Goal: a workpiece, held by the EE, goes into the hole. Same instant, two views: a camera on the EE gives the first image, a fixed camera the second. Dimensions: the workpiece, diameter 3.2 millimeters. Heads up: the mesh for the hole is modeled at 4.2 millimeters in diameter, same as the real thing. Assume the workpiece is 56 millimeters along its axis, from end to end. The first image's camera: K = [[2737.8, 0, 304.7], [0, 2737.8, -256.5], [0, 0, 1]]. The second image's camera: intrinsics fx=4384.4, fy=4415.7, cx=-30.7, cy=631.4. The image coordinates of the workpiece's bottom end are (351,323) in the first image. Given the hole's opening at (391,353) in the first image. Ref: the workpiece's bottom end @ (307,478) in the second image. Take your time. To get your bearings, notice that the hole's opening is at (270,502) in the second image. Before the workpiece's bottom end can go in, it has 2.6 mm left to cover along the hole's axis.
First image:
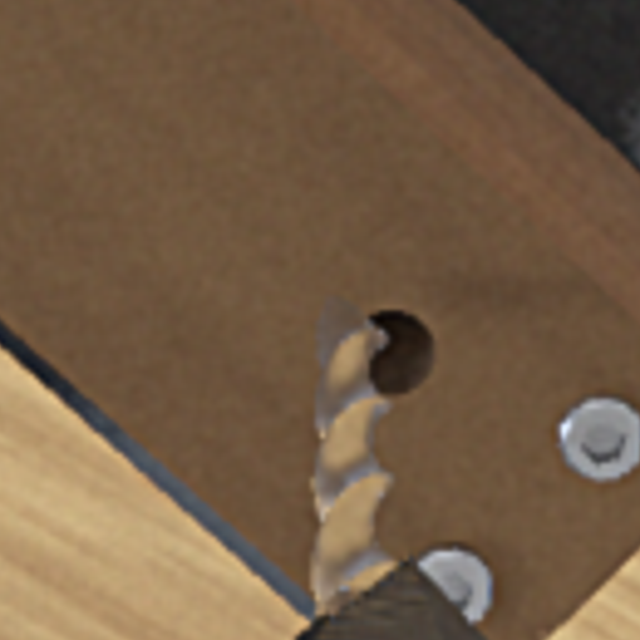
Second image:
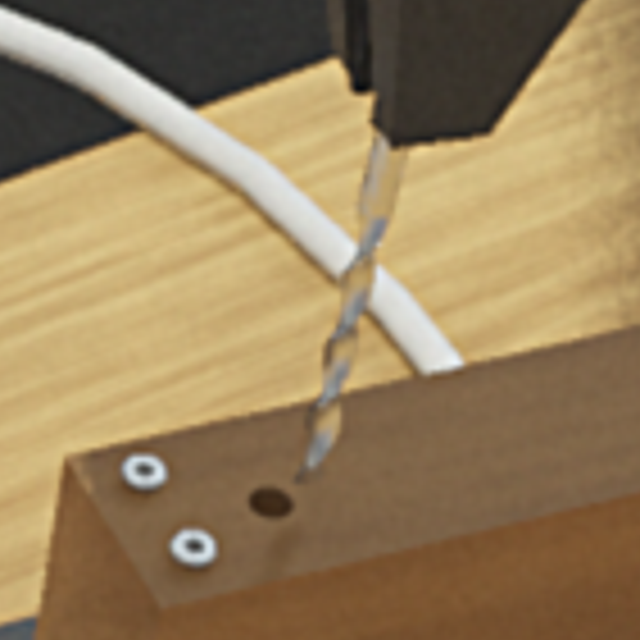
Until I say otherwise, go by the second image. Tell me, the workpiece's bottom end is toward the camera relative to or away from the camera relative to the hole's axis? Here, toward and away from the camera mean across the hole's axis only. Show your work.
The second image: leading end at (307,478), hole at (270,502)
The first image: leading end at (351,323), hole at (391,353)
Let g be the gap along the axis, d the offset away from the second image's camera, and s the offset to the right in the second image
s ≈ 2.8 mm
In the second image it looks 2.8 mm out along the axis: 0.74 g + 0.67 d = 2.8
In the first image it looks -1.7 mm across the axis (right is positive): -0.99 d - 0.12 s = -1.7
Solving: g = 2.5 mm, d = 1.4 mm
Answer: away

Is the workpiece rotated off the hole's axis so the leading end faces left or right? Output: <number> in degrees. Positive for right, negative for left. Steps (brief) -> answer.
Leading end at (307,478)
30 mm back along its center line: (372,218)
If it were straight, that would be at (363,217)
The difference has a component of 8.9 px right
At about 11.83 px/mm, that's 8.9 / 11.83 = 0.8 mm
Its tail end leans asin(0.8 / 30) = 2° that way, so its leading end points left
Answer: -2

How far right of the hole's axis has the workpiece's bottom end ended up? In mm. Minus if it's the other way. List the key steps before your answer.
Leading end at (307,478), hole at (270,502)
Gap along the axis ≈ 2.6 mm
Pushed straight in, it lands at (303,499)
Its miss has a component of 30.8 px right
Scale that way ≈ 11.15 px/mm
Offset = 30.8 / 11.15 = 2.8 mm
Answer: 2.8

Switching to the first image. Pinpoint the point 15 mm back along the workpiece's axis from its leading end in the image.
(353,449)

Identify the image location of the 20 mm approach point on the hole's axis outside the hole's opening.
(406,541)

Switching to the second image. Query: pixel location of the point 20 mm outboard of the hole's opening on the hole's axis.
(306,333)

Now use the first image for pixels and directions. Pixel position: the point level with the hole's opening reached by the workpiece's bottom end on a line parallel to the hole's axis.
(350,303)

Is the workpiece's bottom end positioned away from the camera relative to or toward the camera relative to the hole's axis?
toward

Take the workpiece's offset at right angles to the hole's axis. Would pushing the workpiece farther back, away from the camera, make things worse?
No
